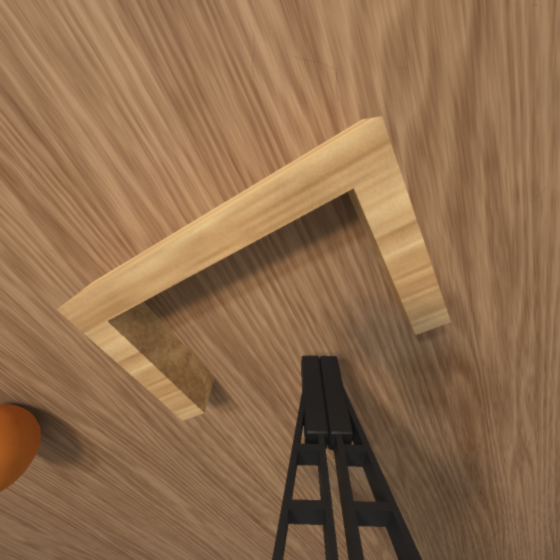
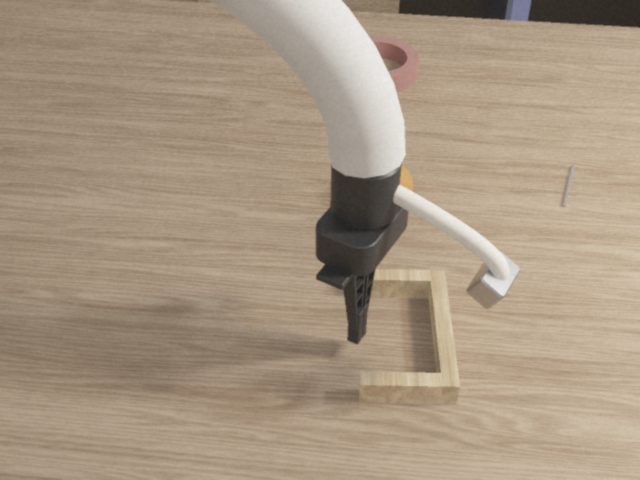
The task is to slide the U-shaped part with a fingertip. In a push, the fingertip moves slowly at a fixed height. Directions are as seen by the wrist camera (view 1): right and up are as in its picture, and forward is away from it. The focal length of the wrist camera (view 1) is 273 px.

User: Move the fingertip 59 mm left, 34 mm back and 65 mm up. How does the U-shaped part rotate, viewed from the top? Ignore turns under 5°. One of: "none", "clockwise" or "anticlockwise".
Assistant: none
